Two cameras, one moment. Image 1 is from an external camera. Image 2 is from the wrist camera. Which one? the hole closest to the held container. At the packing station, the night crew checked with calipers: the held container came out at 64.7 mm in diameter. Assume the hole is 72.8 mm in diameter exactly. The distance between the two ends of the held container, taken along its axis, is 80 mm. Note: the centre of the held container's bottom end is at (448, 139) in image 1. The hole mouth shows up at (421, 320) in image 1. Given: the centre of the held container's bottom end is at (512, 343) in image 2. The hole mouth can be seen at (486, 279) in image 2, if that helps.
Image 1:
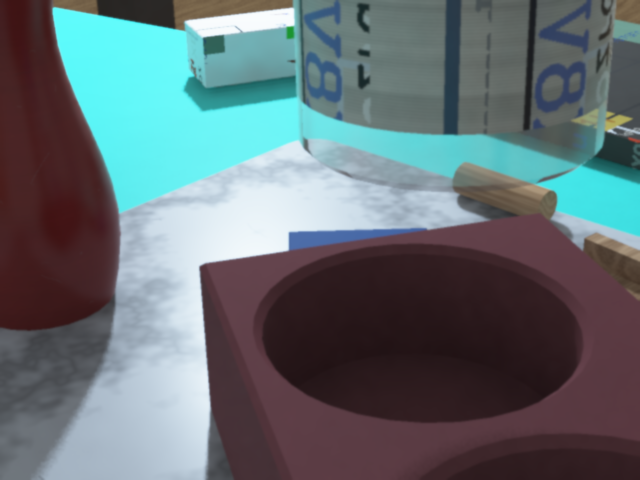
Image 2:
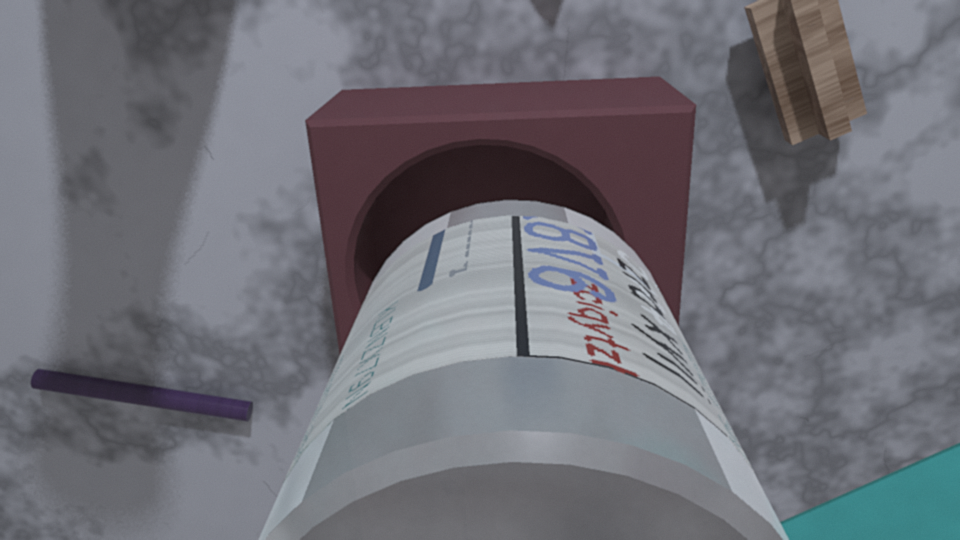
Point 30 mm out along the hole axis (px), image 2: (483, 333)
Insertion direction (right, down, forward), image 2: [0.03, -0.41, 0.91]
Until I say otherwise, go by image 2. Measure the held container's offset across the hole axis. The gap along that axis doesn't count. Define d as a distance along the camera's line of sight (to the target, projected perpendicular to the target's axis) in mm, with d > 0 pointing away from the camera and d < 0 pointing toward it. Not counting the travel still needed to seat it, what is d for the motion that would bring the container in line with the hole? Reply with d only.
4
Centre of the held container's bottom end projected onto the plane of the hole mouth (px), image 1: (442, 307)
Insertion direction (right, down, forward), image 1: [0.02, 0.90, 0.44]
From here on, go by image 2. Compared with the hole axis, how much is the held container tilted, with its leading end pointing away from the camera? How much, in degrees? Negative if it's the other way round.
2
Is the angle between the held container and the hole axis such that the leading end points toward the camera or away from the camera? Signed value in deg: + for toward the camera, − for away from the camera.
-2
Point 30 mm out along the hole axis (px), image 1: (424, 200)
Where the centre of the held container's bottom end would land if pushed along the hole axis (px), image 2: (510, 264)
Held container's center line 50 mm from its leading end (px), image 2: (517, 502)
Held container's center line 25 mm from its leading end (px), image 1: (451, 24)
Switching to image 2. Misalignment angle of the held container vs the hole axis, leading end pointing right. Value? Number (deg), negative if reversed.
0
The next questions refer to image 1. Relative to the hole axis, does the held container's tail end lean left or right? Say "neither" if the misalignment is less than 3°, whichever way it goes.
neither
